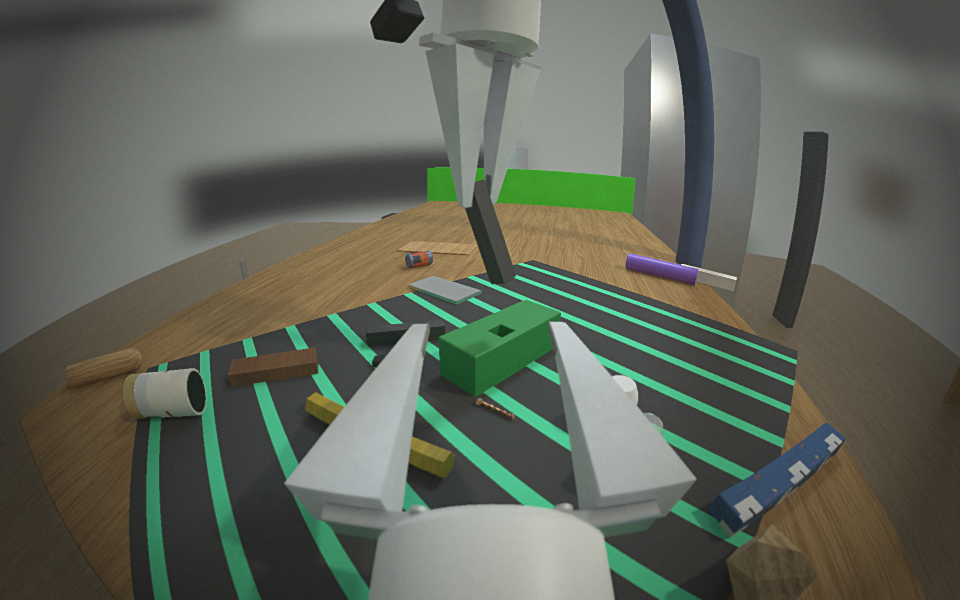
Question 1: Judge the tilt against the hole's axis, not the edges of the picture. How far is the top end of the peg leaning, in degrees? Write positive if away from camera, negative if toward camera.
+4°

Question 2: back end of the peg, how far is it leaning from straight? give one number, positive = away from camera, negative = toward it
+4°

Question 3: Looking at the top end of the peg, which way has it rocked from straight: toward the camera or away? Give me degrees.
Away from the camera, 4°

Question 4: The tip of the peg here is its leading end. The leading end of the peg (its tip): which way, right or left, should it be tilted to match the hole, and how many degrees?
Left, 19°
